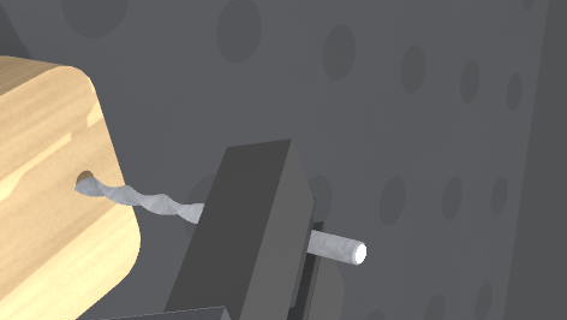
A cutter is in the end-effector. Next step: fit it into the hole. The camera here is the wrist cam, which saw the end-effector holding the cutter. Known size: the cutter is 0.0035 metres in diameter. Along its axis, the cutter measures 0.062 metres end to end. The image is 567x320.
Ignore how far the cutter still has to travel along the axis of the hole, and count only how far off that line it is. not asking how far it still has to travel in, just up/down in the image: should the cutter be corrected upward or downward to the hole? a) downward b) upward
b
